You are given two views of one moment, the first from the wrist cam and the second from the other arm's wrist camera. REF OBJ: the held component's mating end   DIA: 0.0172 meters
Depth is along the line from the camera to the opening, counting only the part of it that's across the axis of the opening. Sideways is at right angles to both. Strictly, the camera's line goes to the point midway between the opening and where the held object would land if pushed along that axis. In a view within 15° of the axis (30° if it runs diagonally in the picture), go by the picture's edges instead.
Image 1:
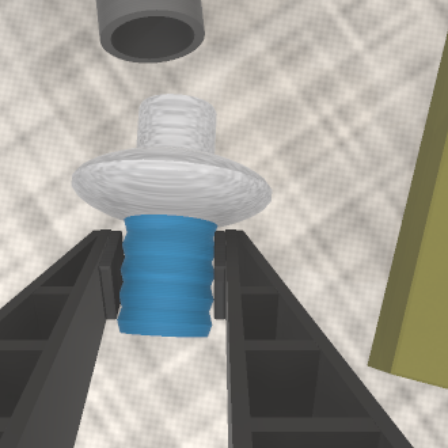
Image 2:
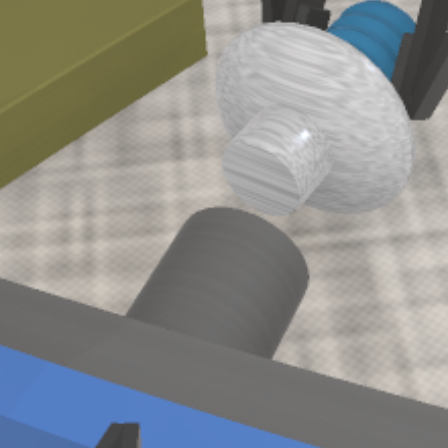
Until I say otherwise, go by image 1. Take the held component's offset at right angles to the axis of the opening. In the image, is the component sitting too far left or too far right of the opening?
Right

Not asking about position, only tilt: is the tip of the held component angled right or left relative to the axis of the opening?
Right

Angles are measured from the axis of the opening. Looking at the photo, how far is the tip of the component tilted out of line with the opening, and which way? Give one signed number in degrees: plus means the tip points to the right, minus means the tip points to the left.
9°

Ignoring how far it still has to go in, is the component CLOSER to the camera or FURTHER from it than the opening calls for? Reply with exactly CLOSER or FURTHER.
CLOSER
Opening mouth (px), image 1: x=153, y=39
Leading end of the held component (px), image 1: x=178, y=109
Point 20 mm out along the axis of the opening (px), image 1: x=162, y=124
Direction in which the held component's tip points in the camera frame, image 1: [0.05, -1.00, 0.08]
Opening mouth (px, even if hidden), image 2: x=243, y=260
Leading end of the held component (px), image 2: x=260, y=180
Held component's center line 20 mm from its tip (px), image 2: x=314, y=118
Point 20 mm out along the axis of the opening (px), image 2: x=286, y=185
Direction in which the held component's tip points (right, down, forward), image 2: [-0.54, 0.60, -0.60]
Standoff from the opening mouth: 17.6 mm
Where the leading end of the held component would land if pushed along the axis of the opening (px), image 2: x=220, y=245
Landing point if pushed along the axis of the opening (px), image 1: x=170, y=32

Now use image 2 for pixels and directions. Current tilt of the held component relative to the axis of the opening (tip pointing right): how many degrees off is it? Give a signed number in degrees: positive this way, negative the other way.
-8

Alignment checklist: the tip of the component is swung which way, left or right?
left

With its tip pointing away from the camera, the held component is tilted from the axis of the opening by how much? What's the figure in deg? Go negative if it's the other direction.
4
